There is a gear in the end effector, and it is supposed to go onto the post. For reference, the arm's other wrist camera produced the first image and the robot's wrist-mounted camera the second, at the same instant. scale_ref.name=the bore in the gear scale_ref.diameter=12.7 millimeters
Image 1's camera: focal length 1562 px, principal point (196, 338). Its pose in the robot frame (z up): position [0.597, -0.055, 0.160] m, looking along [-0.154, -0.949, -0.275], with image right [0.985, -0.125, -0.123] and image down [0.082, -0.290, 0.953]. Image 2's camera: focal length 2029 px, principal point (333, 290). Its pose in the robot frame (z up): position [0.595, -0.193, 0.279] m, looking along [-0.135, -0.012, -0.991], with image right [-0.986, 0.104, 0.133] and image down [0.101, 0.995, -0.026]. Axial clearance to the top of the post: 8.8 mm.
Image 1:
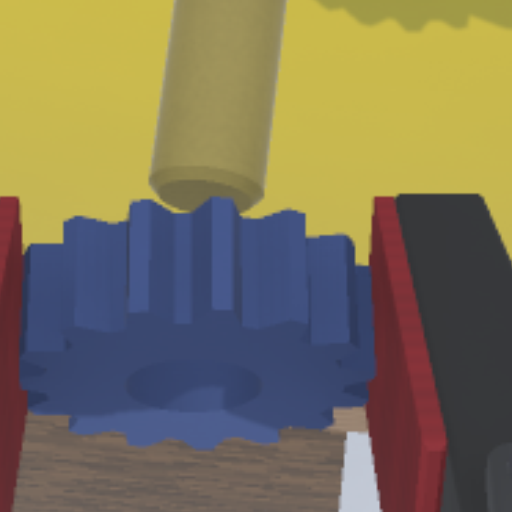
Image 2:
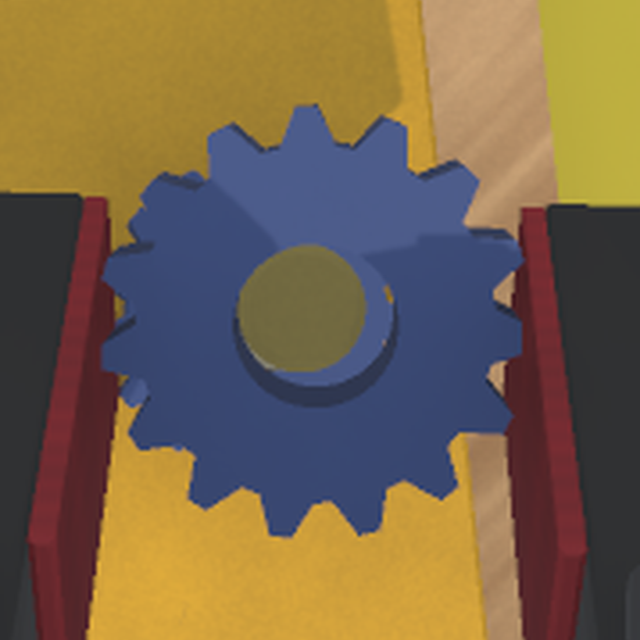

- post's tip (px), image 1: (204, 198)
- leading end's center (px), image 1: (193, 283)
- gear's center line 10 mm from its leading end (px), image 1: (193, 381)
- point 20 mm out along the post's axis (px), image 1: (178, 399)
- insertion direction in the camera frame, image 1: [0.12, -0.95, 0.28]
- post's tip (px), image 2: (303, 307)
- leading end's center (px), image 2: (315, 309)
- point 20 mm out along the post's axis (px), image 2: (334, 303)
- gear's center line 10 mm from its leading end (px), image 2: (315, 325)
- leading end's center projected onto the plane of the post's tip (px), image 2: (303, 311)
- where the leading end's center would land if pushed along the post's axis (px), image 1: (205, 197)
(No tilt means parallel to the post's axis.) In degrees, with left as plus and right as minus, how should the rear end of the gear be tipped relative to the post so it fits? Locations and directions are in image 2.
-7°
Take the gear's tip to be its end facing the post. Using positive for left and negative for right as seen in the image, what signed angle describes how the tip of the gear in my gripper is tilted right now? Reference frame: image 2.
-7°
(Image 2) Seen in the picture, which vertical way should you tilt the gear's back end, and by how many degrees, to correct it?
Up, 8°
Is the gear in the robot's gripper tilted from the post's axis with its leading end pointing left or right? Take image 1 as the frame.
left
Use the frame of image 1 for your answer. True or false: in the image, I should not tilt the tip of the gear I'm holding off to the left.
True
